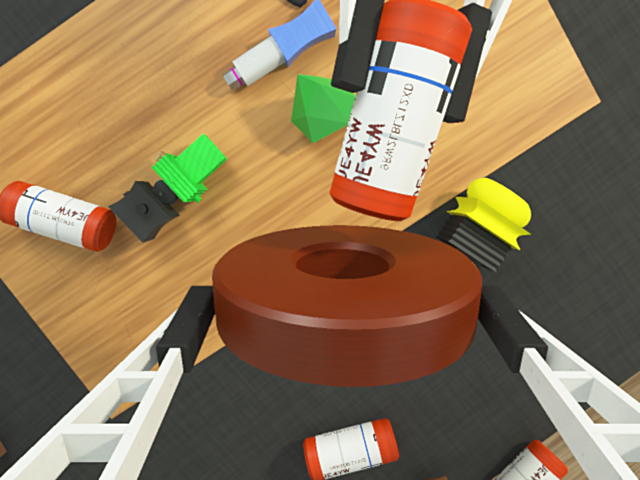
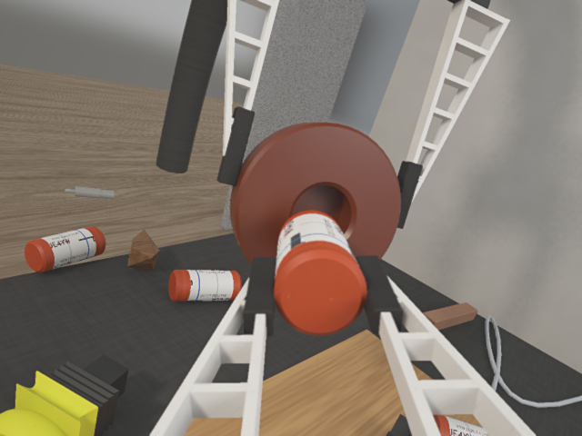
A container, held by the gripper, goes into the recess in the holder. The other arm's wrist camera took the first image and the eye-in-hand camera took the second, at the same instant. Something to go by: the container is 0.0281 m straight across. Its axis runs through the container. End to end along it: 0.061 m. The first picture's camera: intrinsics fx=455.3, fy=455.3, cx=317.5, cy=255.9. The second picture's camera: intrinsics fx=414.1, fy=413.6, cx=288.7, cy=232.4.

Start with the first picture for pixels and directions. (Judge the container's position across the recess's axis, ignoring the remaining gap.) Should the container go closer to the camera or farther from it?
Closer

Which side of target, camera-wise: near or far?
Far.

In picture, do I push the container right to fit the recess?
No

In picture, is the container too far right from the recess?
Yes

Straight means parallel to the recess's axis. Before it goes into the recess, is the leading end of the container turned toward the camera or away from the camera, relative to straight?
toward

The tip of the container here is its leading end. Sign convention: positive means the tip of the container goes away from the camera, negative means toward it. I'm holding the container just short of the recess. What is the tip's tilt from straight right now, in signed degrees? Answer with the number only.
-5

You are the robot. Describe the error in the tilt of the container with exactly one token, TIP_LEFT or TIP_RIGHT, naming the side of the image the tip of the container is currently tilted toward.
TIP_LEFT
